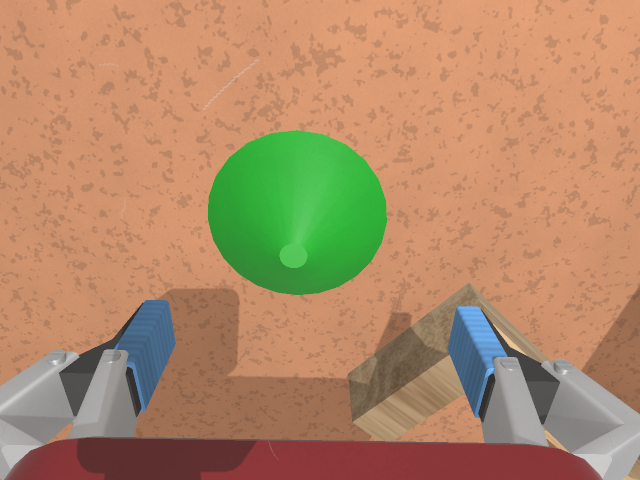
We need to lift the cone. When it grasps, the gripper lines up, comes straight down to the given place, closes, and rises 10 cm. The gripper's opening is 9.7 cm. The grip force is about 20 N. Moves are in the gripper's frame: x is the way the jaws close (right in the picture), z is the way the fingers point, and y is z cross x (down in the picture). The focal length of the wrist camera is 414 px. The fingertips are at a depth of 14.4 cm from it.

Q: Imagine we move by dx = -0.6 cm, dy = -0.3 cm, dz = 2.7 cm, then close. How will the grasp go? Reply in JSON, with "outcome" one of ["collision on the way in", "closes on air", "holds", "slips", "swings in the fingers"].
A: {"outcome": "slips"}
